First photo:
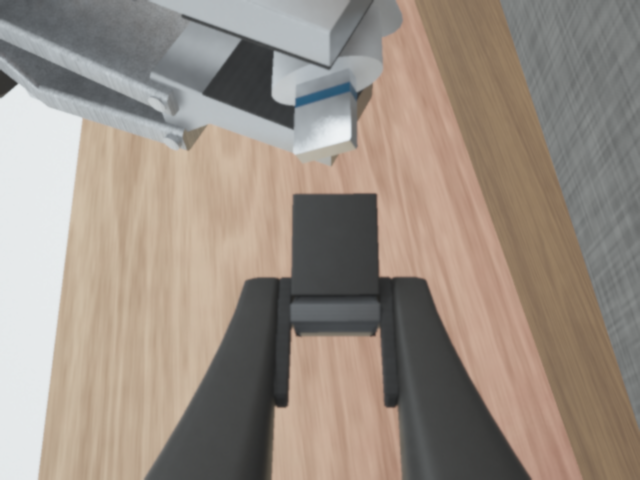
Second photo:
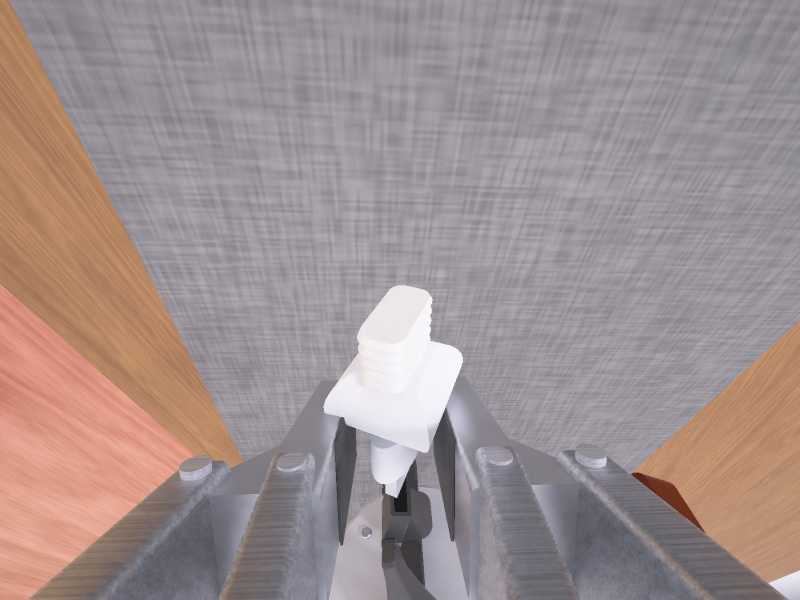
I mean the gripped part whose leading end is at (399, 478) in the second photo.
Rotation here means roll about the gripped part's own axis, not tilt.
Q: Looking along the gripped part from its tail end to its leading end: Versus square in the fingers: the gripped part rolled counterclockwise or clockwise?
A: clockwise

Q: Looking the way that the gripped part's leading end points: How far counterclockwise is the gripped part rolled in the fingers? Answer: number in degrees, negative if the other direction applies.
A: -24
